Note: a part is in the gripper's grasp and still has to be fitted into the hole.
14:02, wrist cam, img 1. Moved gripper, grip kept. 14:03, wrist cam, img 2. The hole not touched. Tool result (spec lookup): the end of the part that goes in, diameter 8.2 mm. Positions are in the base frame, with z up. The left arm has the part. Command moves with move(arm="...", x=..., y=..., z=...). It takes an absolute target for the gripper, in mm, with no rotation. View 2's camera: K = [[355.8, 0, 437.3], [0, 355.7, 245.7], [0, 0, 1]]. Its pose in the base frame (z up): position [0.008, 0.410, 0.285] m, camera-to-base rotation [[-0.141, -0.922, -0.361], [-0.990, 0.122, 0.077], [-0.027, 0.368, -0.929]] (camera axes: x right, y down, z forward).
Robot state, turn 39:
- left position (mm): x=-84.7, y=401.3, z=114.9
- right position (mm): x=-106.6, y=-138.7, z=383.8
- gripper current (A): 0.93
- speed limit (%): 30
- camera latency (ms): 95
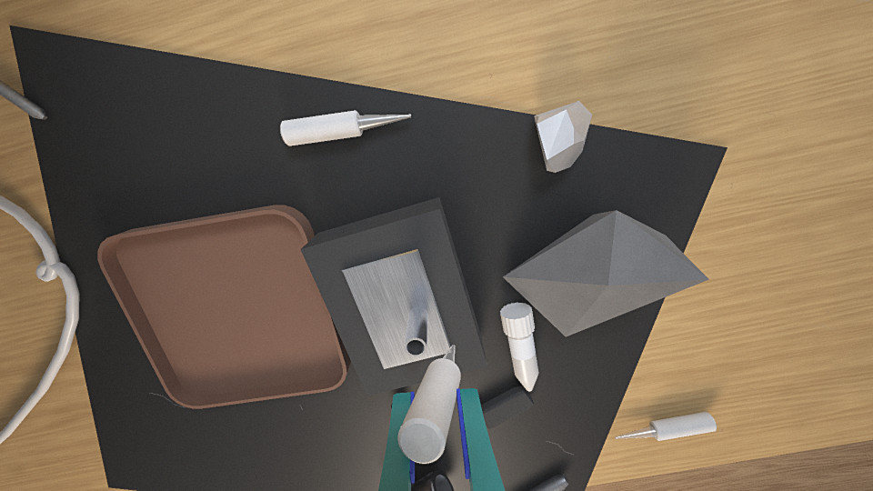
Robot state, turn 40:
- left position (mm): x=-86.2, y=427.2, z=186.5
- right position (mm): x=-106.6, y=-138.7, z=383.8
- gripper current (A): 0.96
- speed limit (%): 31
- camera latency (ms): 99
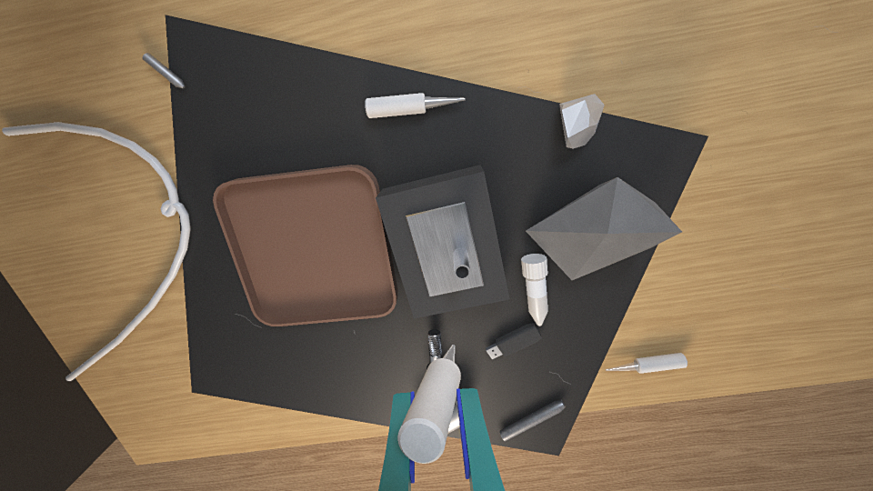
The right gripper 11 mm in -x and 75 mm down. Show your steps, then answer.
Now at x=-106.6, y=-138.7, z=383.8
Move by x=-11.0, y=0.0, z=-75.0
x: -106.6 - 11.0 = -117.6
y: -138.7 + 0.0 = -138.7
z: 383.8 - 75.0 = 308.8
Answer: move(arm="right", x=-117.6, y=-138.7, z=308.8)

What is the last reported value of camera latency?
99 ms
